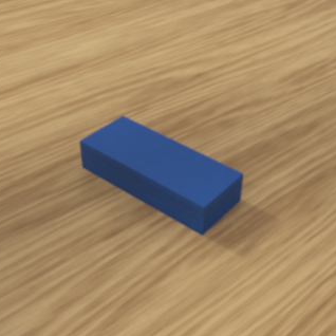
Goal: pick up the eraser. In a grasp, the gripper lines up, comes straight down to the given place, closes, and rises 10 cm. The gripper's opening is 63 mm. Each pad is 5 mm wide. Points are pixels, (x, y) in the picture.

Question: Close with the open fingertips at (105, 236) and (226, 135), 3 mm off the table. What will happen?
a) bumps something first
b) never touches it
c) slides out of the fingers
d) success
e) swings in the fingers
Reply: d
